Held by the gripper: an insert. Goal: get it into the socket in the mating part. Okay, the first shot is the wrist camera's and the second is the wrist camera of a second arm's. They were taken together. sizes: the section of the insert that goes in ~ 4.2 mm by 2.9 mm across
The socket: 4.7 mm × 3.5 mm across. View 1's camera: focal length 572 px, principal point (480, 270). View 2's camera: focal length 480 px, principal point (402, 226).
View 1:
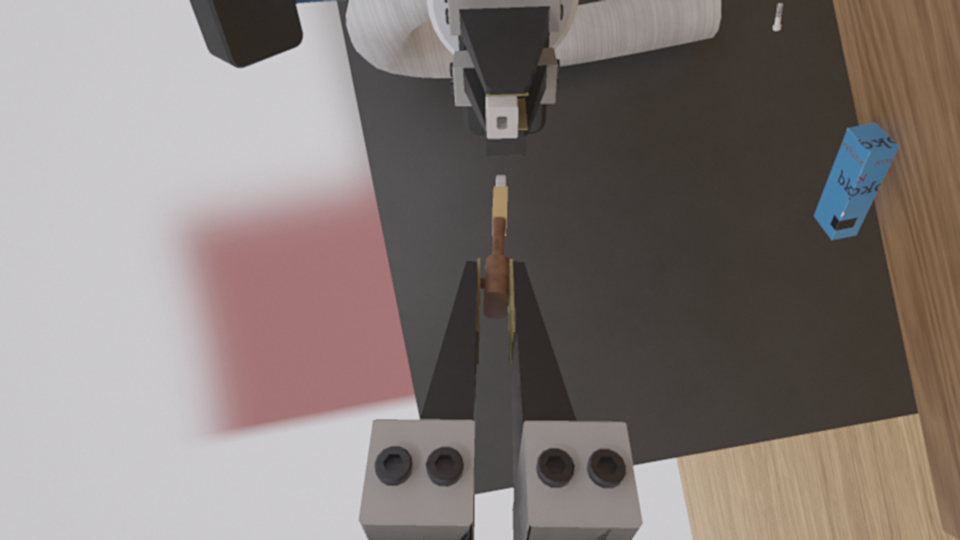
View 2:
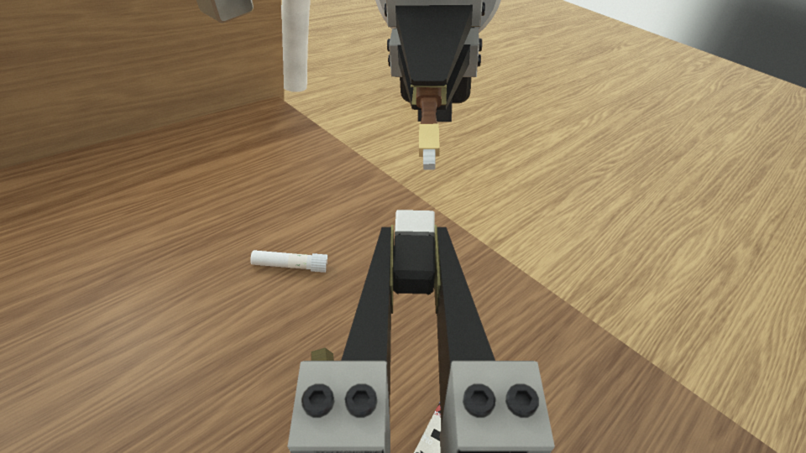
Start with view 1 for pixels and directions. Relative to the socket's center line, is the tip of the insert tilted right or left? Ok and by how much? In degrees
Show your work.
Tip at (501, 180)
30 mm back along its center line: (498, 249)
If it were straight, that would be at (502, 250)
The difference has a component of 4.3 px left
At about 3.78 px/mm, that's 4.3 / 3.78 = 1.1 mm
Its back end leans asin(1.1 / 30) = 2° that way, so its tip points right
Answer: right, 2°

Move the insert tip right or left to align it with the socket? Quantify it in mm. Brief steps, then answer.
Tip at (501, 180), socket at (502, 123)
Gap along the axis ≈ 25.0 mm
Pushed straight in, it lands at (499, 134)
Its miss has a component of 2.4 px left
Scale that way ≈ 3.05 px/mm
Offset = 2.4 / 3.05 = 0.8 mm
Answer: right, 0.8 mm

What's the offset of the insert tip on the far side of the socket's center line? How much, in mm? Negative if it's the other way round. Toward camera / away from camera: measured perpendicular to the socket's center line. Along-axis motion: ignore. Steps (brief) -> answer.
View 1: tip at (501, 180), socket at (502, 123)
View 2: tip at (429, 166), socket at (414, 222)
Let g be the gap along the axis, d the offset away from view 1's camera, and s the offset to the right in view 1
s ≈ -0.8 mm
In view 1 it looks 16.8 mm out along the axis: 0.52 g + 0.85 d = 16.8
In view 2 it looks 18.9 mm out along the axis: 0.73 g - 0.01 d - 0.68 s = 18.9
Solving: g = 25.2 mm, d = 4.3 mm
Answer: 4.3
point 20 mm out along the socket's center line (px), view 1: (503, 158)
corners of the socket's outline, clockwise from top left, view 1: (496, 116), (507, 116), (507, 129), (496, 129)
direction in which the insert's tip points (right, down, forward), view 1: [0.05, -0.72, 0.70]
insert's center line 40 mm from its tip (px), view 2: (428, 97)
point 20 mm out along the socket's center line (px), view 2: (416, 178)
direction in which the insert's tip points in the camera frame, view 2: [-0.03, 0.76, -0.64]
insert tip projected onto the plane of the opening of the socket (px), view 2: (429, 220)
